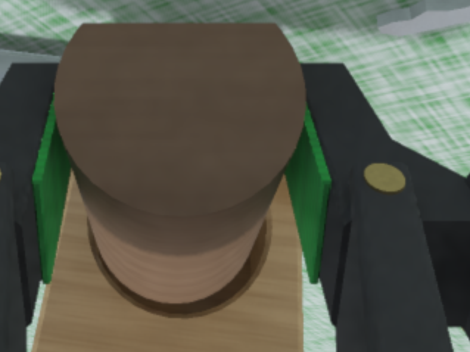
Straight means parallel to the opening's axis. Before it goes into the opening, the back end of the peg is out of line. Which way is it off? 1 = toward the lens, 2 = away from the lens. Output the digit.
1
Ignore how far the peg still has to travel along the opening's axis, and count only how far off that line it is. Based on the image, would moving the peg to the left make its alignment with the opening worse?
Yes
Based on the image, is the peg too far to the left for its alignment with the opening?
Yes
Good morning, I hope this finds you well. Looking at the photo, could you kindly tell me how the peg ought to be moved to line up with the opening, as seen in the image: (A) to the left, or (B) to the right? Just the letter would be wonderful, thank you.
B
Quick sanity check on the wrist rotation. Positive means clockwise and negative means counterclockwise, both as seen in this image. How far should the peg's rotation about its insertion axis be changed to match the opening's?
7°
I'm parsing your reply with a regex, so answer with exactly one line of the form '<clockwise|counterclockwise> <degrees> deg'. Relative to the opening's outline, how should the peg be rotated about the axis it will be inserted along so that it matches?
clockwise 7 deg
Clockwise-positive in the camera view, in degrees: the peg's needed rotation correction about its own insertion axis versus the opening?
7°
